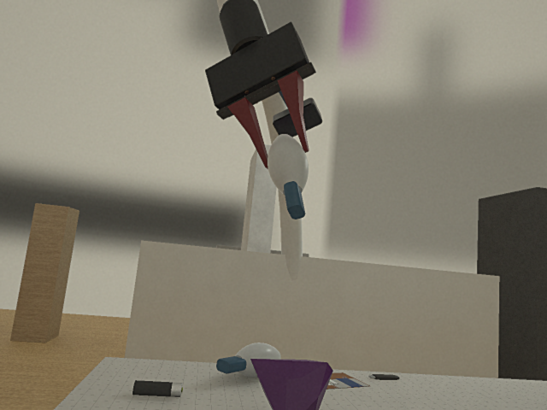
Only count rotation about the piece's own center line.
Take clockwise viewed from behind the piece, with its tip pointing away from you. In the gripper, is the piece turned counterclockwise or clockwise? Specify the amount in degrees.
counterclockwise, 8°
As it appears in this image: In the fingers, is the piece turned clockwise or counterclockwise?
clockwise
